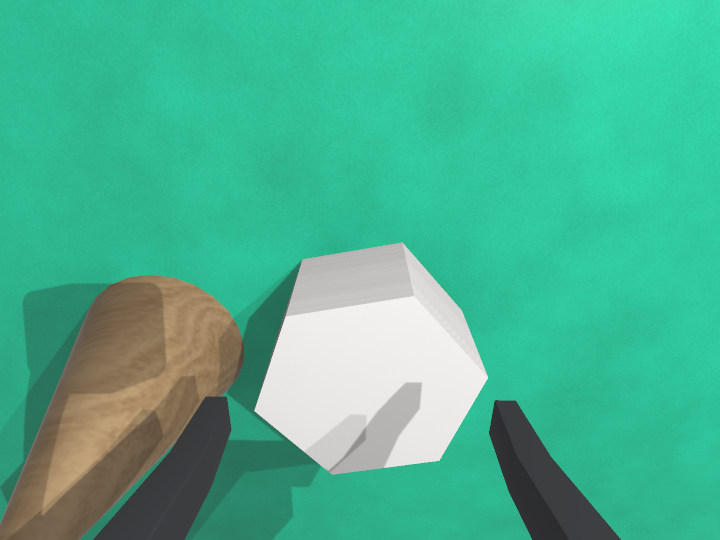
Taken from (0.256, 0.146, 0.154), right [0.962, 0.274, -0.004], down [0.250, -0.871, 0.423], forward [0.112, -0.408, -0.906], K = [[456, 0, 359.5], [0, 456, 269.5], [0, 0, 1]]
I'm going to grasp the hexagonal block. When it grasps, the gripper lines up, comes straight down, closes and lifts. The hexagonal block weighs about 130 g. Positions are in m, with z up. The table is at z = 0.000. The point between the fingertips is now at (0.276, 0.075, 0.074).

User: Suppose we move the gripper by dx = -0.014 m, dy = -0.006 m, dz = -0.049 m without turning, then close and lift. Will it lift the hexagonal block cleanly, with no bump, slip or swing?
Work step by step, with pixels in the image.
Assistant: Open fingertips: (224, 312) and (407, 314)
Their height above the table: 0.025 m
Way in: a finger hits the hexagonal block at (413, 326).
Answer: No

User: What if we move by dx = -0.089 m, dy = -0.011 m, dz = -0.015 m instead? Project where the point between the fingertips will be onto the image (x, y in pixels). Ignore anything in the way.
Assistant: (0, 330)

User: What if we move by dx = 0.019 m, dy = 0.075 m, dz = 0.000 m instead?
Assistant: (592, 107)

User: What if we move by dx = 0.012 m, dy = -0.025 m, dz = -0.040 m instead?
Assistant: (375, 394)

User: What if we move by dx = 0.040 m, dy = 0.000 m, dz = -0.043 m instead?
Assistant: (479, 348)
